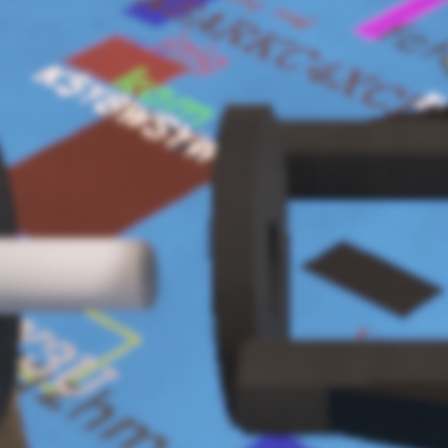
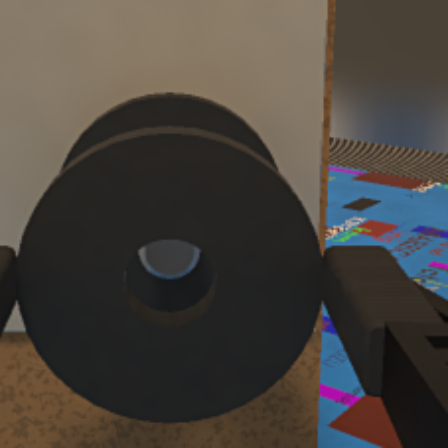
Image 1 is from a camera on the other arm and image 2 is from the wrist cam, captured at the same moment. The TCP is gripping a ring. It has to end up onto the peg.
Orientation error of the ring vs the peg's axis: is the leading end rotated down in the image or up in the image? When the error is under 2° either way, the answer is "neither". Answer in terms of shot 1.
neither
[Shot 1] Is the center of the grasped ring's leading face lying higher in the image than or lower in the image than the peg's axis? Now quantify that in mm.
0.9 mm higher
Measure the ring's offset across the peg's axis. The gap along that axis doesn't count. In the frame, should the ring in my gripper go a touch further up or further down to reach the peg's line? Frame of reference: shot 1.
down
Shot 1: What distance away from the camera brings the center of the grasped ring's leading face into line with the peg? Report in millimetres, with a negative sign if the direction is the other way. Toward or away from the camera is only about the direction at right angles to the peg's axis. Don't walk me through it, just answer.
0.6
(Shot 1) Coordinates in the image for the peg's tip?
(153, 275)
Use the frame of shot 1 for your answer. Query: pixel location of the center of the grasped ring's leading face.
(233, 268)
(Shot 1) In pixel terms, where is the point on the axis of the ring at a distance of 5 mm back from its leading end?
(268, 268)
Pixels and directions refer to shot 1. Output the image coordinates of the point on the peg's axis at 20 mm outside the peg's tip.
(292, 275)
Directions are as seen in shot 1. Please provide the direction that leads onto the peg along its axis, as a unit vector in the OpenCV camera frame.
[-1.00, 0.00, 0.00]
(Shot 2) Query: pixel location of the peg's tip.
(169, 252)
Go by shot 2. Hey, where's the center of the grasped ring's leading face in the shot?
(169, 270)
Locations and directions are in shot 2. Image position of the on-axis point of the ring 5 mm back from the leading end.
(169, 281)
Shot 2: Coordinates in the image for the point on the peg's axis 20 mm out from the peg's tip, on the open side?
(169, 297)
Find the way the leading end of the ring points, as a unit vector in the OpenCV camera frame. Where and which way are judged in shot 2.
[0.00, -0.21, 0.98]
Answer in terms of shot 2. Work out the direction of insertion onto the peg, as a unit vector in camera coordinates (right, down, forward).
[0.00, -0.21, 0.98]
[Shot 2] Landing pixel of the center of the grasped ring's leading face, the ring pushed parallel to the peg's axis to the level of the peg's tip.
(169, 246)
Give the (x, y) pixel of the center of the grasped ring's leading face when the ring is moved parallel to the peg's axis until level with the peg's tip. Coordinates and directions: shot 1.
(152, 269)
